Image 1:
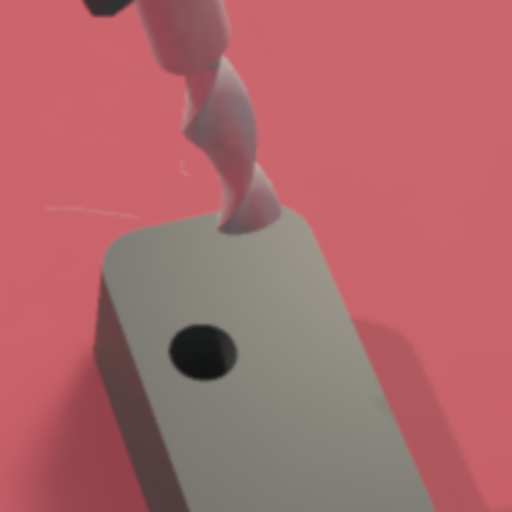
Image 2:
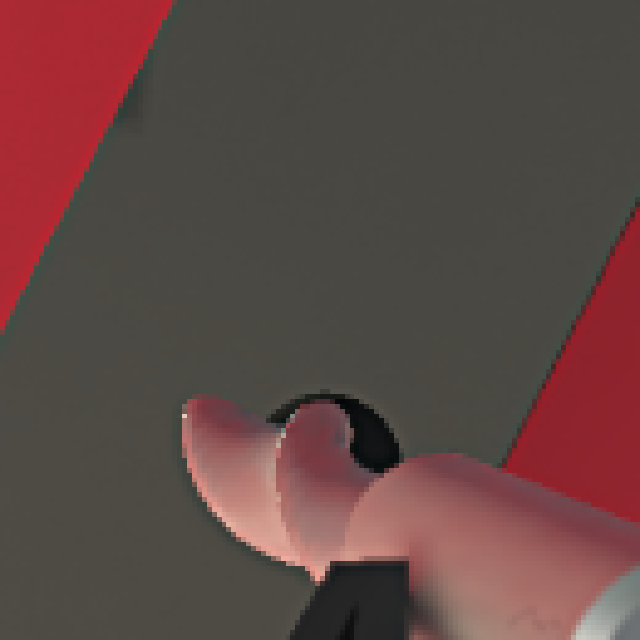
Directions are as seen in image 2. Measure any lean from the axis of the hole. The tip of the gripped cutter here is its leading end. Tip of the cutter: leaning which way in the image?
Left

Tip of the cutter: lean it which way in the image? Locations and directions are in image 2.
Right

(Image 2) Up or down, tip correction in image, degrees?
Down 7°

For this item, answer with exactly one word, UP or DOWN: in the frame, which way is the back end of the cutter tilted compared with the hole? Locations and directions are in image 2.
DOWN

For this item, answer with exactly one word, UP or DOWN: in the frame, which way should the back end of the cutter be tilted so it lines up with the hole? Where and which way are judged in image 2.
UP

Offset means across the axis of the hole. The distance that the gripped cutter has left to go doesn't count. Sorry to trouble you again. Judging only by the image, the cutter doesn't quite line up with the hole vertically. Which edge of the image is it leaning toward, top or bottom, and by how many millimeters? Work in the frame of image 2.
Top, 1.6 mm

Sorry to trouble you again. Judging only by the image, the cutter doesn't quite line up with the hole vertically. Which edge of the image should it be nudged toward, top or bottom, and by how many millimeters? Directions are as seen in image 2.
Bottom, 1.6 mm

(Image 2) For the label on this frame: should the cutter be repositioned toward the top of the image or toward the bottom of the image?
Bottom

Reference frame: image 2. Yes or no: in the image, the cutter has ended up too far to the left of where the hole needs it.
Yes
